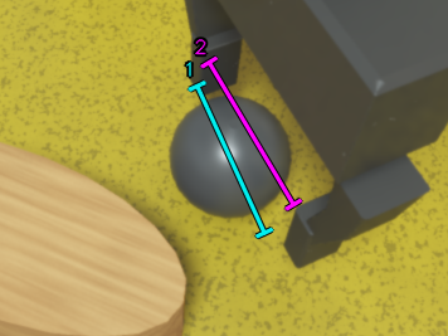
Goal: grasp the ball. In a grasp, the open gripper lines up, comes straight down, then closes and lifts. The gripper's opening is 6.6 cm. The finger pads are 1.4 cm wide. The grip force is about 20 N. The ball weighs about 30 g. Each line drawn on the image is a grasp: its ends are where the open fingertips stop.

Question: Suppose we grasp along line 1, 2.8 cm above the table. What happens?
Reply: It's held firmly, and lifts cleanly.
